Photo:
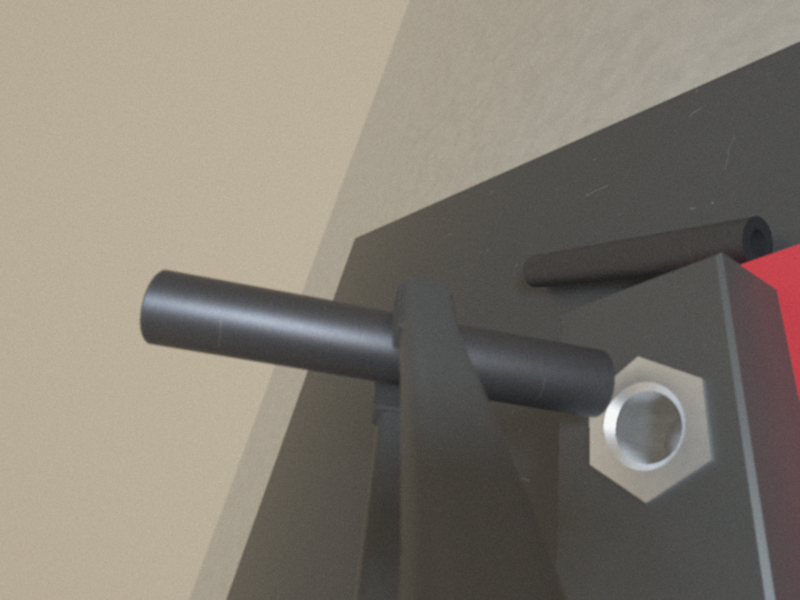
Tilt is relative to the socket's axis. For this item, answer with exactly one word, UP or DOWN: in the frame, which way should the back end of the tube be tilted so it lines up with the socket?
UP
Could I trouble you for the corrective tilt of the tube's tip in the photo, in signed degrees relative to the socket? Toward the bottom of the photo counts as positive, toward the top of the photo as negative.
+11°
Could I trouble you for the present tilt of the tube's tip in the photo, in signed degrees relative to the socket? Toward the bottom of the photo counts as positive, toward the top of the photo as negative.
-11°
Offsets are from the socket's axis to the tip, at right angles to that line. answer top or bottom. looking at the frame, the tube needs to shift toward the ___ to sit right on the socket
bottom
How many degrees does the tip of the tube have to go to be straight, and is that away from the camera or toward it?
16°, away from the camera
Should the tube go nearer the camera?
Yes
